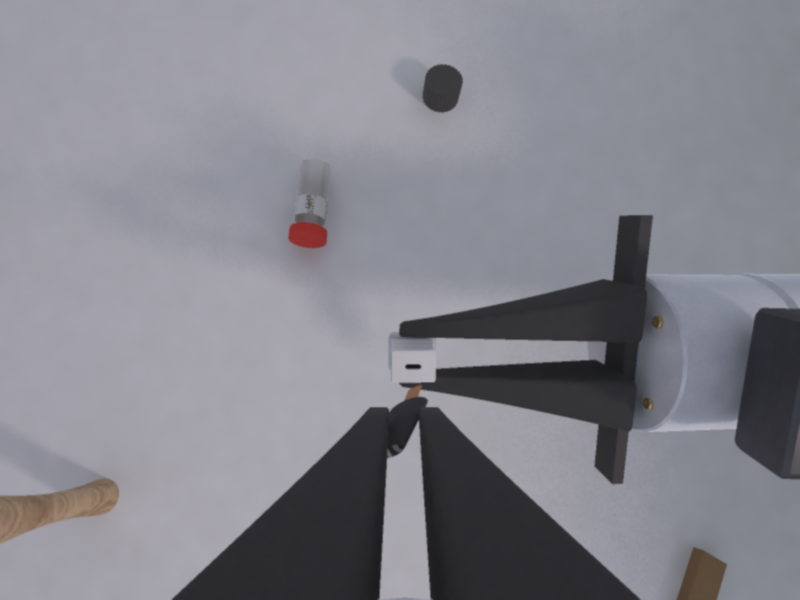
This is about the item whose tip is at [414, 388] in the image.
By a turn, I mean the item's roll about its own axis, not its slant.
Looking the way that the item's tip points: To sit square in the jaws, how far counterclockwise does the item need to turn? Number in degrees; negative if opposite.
-29

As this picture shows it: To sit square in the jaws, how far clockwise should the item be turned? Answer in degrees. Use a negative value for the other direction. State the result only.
29
